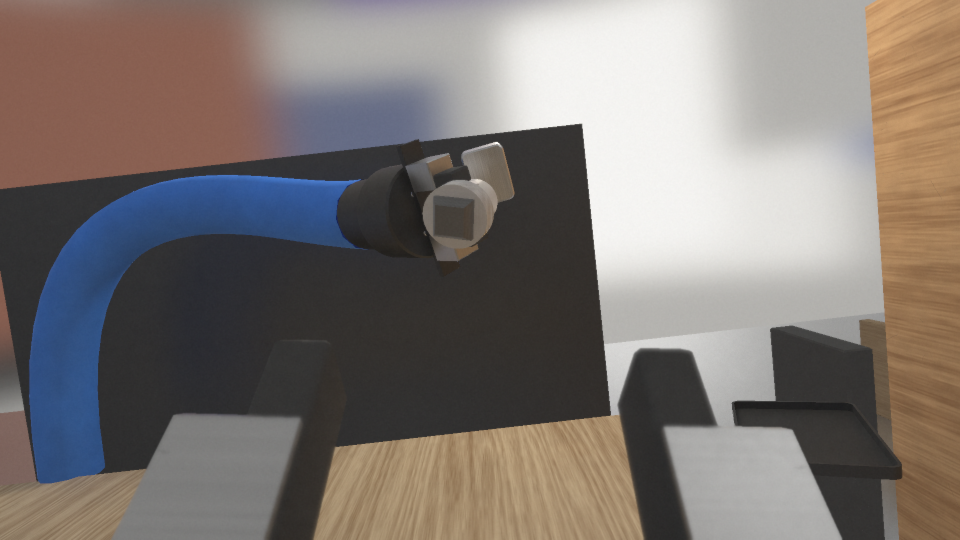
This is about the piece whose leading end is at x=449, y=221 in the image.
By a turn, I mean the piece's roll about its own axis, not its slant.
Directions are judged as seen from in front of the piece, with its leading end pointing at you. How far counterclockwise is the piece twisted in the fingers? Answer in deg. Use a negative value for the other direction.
-19
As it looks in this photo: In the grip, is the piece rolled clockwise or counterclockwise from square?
Clockwise
